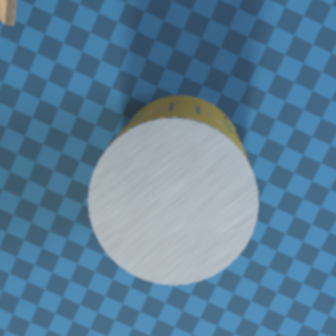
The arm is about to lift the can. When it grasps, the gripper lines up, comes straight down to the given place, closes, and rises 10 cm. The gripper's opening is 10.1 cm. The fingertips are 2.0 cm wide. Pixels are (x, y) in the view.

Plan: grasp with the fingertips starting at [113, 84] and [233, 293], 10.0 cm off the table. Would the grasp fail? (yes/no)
no
